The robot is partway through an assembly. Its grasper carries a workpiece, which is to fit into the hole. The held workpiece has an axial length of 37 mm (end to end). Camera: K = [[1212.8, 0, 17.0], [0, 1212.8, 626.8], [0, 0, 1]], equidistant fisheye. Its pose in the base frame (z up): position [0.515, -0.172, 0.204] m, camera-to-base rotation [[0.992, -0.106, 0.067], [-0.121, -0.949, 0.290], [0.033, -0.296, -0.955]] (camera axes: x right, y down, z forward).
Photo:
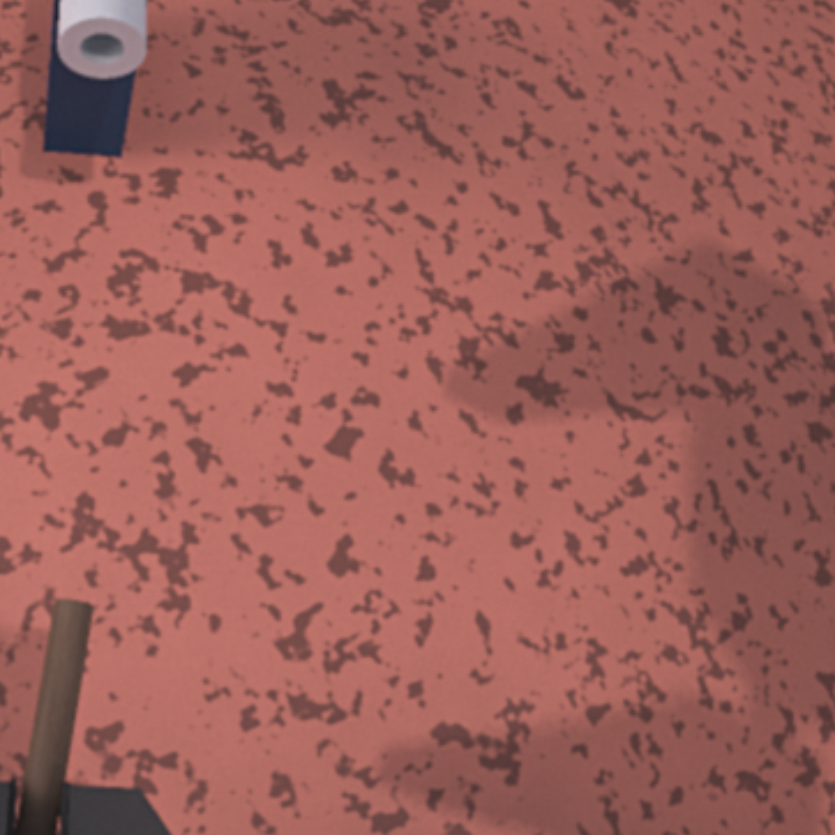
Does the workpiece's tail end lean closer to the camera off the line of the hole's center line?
no

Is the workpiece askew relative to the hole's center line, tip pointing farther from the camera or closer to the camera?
closer

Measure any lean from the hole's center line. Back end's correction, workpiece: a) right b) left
a

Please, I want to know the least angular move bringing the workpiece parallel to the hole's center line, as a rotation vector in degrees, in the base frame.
[-7, 1, 6]

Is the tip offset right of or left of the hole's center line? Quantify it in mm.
left, 1 mm

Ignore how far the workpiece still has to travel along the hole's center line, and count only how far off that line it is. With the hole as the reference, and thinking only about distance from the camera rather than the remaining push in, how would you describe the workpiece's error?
Further from the camera than the target

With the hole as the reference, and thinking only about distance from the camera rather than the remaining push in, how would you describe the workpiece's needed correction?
Closer to the camera

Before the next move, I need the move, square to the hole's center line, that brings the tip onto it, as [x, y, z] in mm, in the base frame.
[-0.1, 0.0, 10.7]

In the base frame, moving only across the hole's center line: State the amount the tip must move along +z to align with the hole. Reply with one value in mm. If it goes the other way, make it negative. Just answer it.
11

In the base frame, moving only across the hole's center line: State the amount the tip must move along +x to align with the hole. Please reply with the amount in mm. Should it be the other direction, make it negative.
0

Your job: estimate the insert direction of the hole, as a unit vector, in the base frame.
[0.18, 0.98, 0.00]
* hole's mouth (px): (102, 48)
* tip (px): (74, 603)
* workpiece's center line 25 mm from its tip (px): (39, 810)
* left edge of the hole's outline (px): (80, 47)
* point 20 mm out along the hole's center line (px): (98, 152)
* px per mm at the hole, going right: 7.0
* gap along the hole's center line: 80 mm
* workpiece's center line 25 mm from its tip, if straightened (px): (63, 810)
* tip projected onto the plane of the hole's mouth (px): (96, 97)
